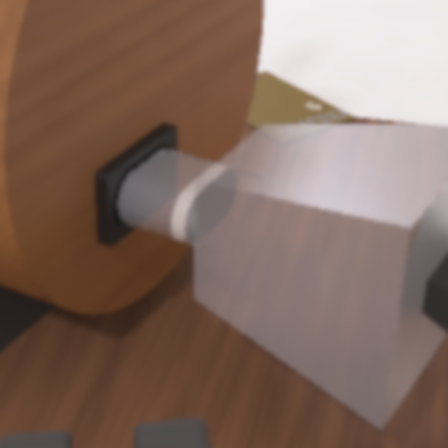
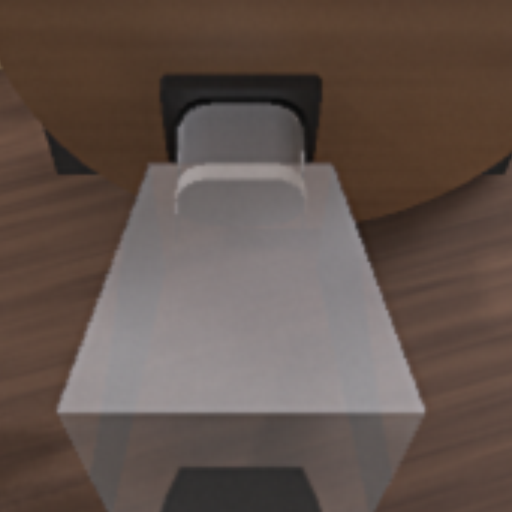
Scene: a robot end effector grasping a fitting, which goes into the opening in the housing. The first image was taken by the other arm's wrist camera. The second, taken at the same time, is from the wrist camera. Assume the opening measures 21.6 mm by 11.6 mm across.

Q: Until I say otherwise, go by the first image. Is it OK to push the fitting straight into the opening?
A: Yes. It's lined up and straight, so guide it straight in.
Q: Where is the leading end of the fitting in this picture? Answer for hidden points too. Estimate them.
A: [145, 185]
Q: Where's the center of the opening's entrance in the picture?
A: [144, 185]
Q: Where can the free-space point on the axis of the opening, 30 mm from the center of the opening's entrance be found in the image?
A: [275, 224]
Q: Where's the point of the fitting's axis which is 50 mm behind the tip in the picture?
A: [372, 253]
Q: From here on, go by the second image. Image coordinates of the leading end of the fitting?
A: [240, 129]
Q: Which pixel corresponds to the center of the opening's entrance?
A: [240, 128]
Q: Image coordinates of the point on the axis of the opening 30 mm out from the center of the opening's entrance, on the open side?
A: [240, 276]
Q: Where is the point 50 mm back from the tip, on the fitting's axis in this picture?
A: [240, 390]
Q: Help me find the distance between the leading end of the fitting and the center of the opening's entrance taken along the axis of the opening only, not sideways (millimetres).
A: 0.1 mm
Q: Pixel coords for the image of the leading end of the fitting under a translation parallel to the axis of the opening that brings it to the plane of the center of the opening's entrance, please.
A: [240, 128]
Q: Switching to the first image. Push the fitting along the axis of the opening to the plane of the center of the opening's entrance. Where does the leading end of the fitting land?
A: [144, 185]
